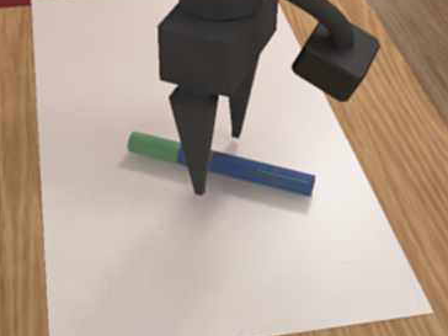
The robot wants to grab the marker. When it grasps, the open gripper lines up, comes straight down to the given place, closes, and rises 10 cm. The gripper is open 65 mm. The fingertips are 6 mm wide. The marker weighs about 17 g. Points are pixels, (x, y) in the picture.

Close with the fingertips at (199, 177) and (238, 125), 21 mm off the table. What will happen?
The fingers miss it, and close on air.
